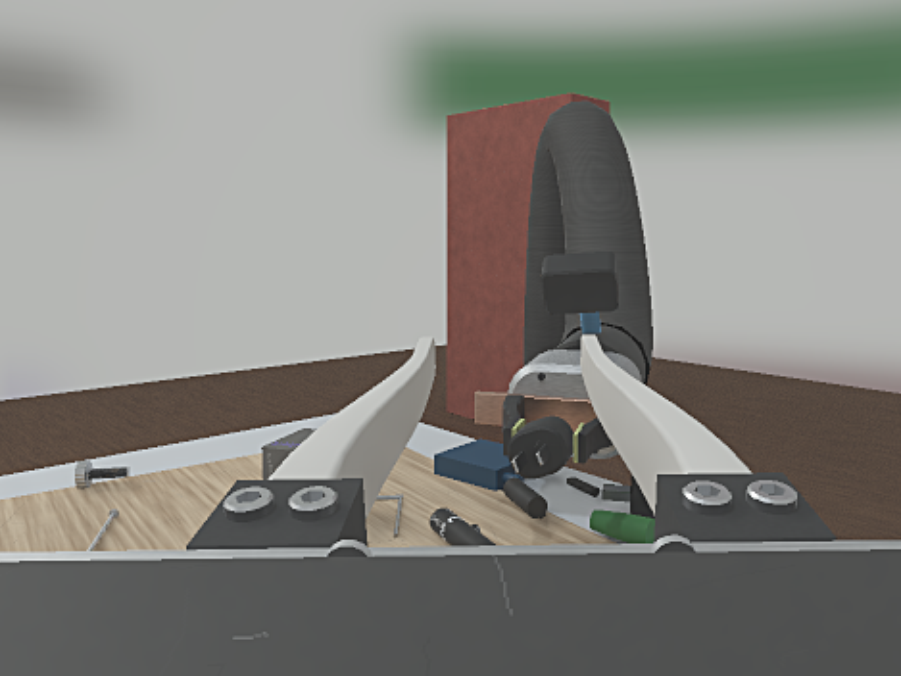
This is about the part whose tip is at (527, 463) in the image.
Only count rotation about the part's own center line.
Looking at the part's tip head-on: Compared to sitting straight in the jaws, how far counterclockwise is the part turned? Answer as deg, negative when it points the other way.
22
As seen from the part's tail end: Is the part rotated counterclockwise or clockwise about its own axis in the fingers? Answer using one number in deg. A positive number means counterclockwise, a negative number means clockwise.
-22
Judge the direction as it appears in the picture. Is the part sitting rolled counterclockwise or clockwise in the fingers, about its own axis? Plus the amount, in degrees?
Counterclockwise, 22°
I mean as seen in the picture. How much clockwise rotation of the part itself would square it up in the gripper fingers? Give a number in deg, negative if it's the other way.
22
